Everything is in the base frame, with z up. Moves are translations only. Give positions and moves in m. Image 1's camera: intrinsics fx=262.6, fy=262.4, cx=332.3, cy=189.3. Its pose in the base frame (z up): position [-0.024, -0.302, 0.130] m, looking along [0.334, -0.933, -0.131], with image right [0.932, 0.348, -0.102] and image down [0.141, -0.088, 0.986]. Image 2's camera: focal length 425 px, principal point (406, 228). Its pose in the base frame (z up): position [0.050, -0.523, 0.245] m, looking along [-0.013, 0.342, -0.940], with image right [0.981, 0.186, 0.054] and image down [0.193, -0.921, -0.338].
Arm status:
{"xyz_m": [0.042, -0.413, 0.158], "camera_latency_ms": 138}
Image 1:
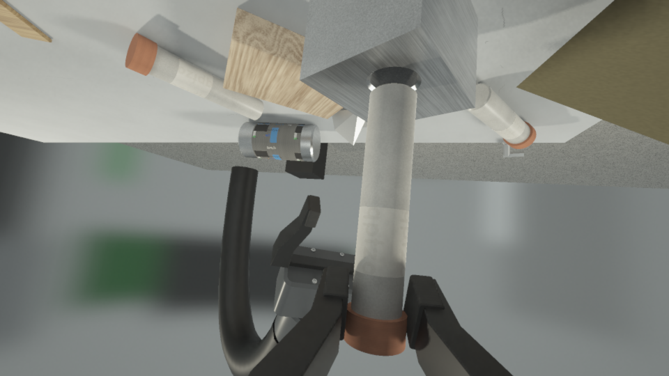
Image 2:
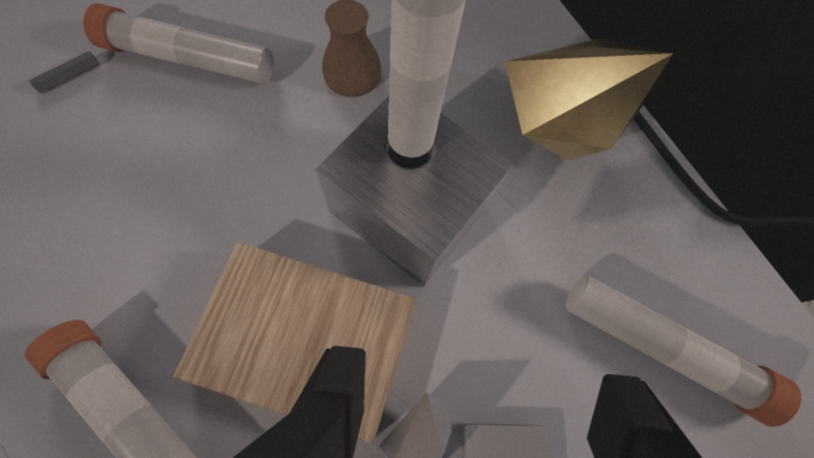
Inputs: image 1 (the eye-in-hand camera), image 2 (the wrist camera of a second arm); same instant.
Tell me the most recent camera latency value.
138 ms
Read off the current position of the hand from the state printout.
[0.042, -0.413, 0.158]
